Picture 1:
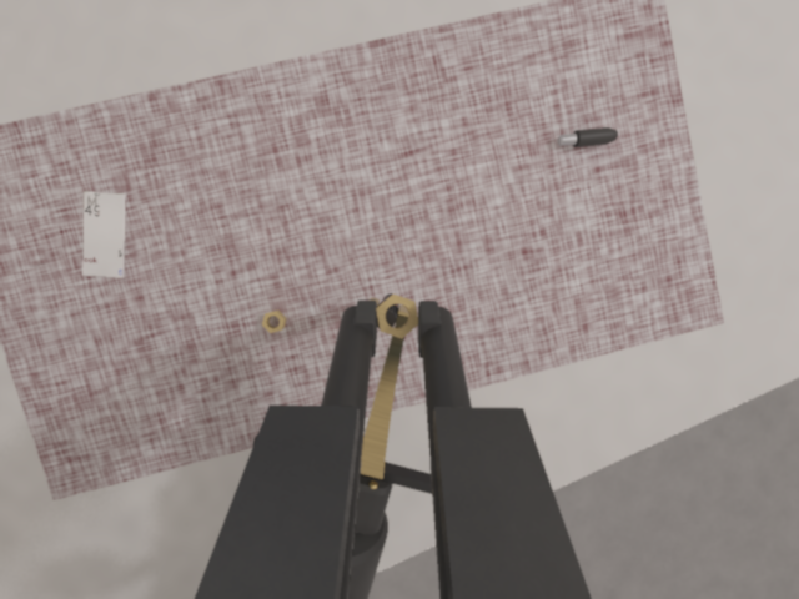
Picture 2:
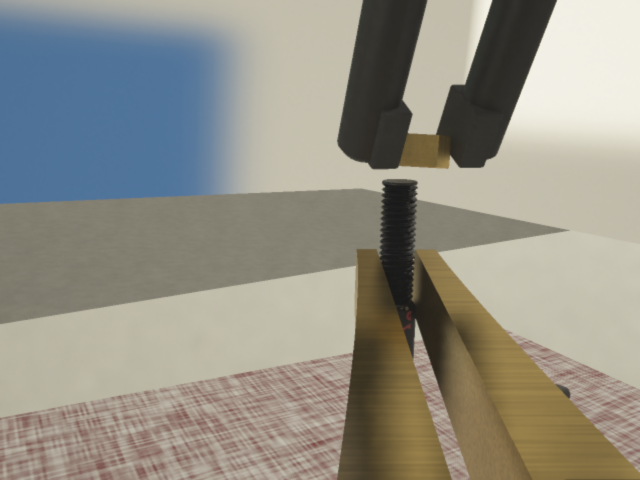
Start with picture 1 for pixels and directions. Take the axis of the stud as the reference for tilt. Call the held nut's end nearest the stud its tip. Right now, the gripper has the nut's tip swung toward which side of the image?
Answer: Left

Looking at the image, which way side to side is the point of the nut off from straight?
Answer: Left

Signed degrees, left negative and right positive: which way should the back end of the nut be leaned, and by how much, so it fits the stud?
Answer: -4.0°

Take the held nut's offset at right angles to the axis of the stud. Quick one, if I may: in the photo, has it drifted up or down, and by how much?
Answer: Up, 1.9 mm

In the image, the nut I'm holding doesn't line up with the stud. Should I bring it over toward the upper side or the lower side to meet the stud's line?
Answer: lower

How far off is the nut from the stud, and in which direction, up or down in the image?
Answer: 1.9 mm up

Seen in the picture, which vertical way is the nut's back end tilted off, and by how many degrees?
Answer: Up, 4.1°

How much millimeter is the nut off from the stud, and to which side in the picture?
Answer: 5.1 mm to the right

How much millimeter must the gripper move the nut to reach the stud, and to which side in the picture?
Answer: 5.1 mm to the left
